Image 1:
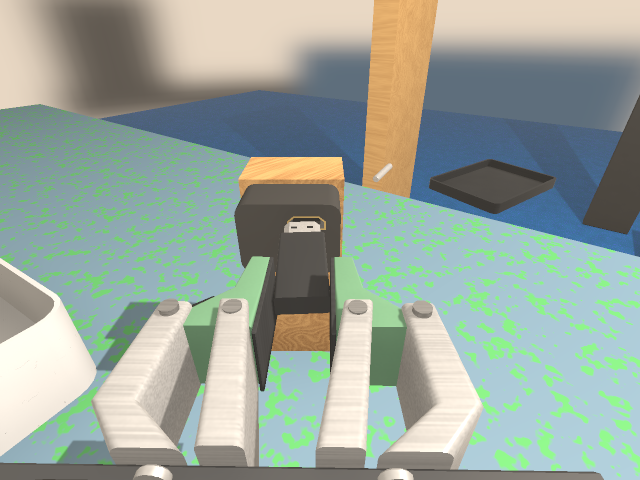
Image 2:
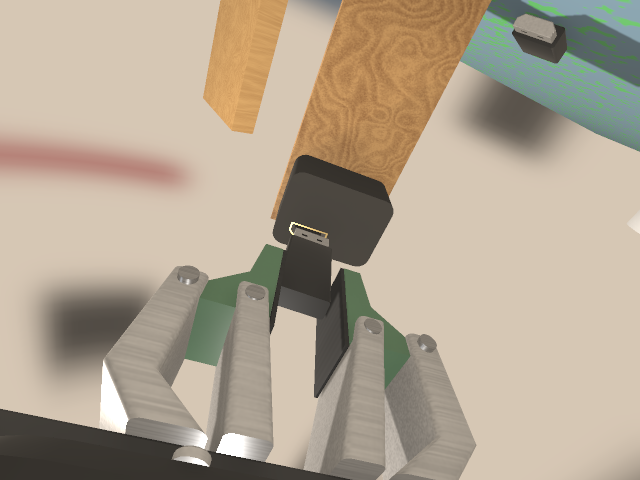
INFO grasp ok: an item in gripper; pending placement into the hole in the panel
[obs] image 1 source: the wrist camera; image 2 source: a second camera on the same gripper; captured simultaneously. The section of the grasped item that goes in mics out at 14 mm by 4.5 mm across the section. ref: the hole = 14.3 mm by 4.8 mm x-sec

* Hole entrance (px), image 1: (306, 223)
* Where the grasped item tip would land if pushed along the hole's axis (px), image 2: (311, 234)
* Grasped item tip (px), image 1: (302, 226)
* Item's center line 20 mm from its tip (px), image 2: (306, 263)
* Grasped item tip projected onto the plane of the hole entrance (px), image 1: (302, 223)
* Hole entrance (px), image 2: (307, 233)
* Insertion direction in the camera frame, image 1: [0.02, -0.52, 0.85]
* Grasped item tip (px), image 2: (310, 237)

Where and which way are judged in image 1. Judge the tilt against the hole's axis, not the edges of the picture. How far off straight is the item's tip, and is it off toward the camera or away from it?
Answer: 3°, toward the camera
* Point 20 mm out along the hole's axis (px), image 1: (303, 250)
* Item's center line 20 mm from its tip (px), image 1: (302, 257)
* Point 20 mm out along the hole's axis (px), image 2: (305, 262)

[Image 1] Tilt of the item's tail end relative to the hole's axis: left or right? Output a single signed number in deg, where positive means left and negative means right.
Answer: -4

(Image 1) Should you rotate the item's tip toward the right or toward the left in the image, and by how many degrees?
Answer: Toward the right, 4°
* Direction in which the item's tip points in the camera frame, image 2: [0.05, -0.45, 0.89]
